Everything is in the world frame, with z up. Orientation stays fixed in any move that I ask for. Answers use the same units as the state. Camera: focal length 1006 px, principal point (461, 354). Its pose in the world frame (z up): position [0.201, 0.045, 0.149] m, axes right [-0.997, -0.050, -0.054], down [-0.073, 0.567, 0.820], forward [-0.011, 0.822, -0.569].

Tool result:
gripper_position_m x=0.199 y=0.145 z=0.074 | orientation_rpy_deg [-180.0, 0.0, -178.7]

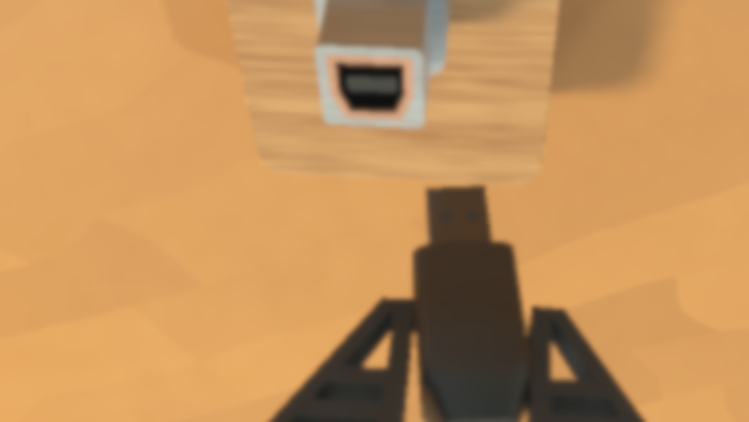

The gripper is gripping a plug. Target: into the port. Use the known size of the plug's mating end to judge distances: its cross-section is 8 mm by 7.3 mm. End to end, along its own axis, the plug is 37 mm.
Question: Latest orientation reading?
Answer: [-180.0, 0.0, -178.7]
